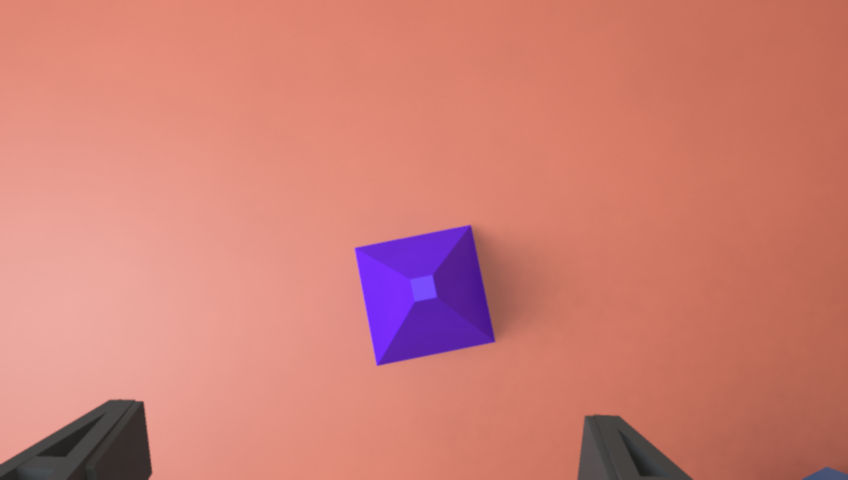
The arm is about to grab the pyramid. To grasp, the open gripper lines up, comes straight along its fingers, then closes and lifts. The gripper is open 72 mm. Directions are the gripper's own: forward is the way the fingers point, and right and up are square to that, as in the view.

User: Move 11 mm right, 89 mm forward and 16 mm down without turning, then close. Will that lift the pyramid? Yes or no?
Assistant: Yes

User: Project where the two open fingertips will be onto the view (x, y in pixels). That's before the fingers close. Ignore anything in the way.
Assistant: (309, 306) and (550, 314)

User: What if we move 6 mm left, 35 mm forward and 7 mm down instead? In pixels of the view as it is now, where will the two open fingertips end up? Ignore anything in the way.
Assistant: (191, 368) and (519, 379)

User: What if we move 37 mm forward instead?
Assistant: (217, 336) and (545, 347)

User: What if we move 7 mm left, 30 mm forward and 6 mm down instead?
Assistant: (175, 377) and (514, 388)
